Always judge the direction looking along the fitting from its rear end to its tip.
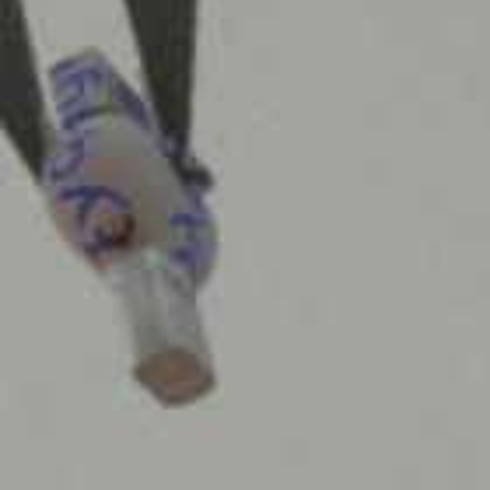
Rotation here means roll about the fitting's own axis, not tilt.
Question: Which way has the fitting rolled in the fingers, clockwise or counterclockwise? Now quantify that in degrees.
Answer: clockwise, 10°

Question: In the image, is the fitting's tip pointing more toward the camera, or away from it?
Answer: toward
